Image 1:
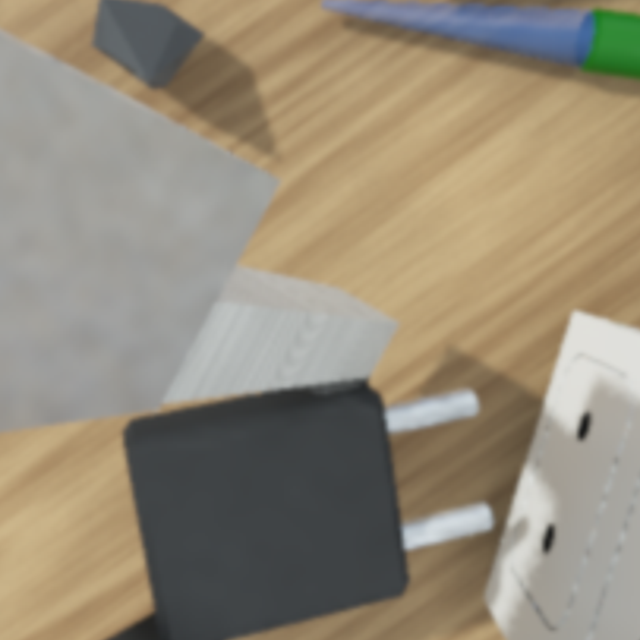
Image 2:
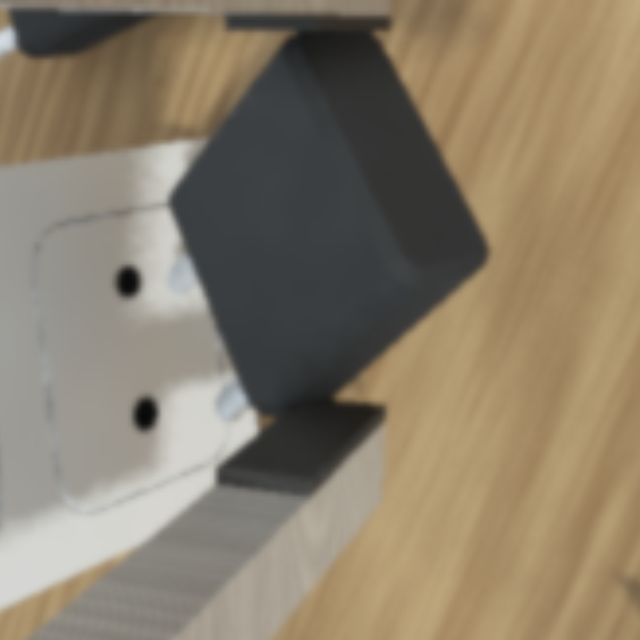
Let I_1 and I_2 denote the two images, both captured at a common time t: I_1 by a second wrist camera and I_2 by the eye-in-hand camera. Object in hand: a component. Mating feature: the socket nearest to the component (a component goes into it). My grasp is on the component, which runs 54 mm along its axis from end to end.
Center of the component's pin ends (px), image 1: (481, 458)
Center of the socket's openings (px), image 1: (566, 482)
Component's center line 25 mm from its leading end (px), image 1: (329, 493)
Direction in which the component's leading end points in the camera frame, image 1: [0.96, -0.18, 0.20]
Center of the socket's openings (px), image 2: (137, 347)
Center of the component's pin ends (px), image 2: (202, 343)
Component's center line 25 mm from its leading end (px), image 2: (280, 259)
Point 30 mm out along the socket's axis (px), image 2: (280, 339)
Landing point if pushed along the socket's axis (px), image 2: (137, 347)
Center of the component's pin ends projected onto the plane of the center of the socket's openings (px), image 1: (566, 482)
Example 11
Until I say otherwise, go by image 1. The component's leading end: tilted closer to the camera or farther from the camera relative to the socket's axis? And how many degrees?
5.6° farther
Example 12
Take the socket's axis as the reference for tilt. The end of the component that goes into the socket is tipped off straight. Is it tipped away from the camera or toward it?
away
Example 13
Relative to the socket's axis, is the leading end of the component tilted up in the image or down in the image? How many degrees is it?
26.9° up
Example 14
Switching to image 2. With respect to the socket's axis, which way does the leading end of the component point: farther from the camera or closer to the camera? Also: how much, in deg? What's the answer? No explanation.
15.8° farther
